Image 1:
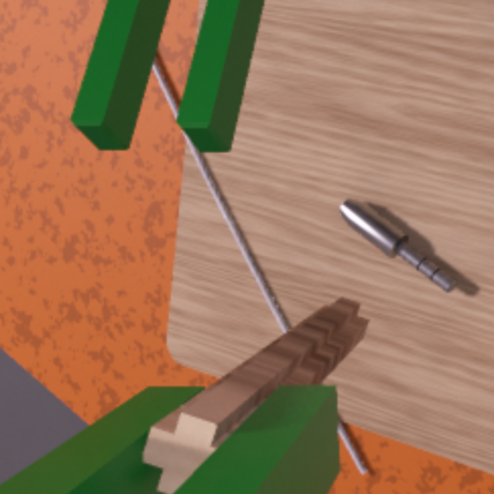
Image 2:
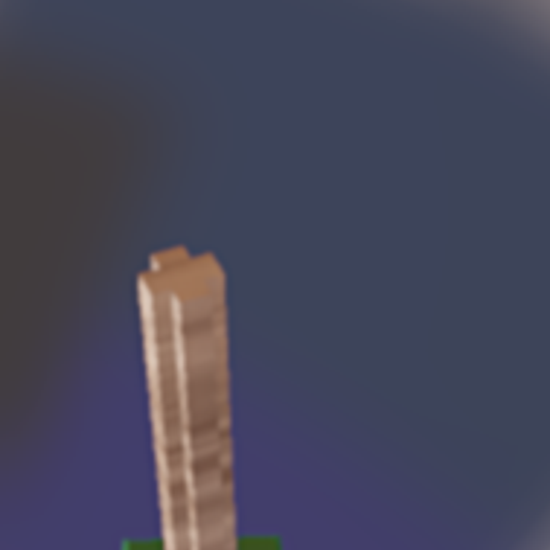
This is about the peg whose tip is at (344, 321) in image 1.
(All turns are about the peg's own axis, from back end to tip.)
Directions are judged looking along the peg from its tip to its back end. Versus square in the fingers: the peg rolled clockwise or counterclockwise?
Counterclockwise
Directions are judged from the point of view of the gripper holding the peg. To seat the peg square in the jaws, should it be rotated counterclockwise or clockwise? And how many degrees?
Counterclockwise, 20 degrees
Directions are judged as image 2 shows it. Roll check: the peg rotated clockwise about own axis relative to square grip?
No
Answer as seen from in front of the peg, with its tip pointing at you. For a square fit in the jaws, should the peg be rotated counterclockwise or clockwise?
Clockwise
